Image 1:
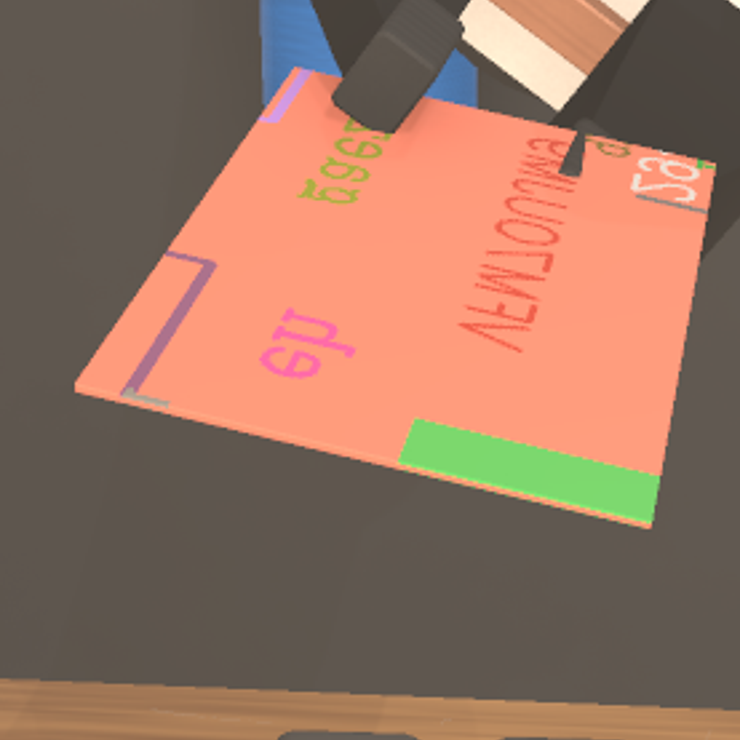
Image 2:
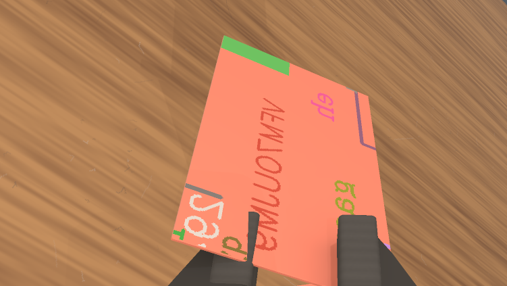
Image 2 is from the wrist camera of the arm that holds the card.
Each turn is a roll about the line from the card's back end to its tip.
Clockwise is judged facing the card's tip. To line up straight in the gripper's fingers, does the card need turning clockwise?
yes
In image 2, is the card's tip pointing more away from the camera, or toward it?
away
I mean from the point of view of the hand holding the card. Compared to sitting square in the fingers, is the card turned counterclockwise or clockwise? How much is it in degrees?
clockwise, 26 degrees
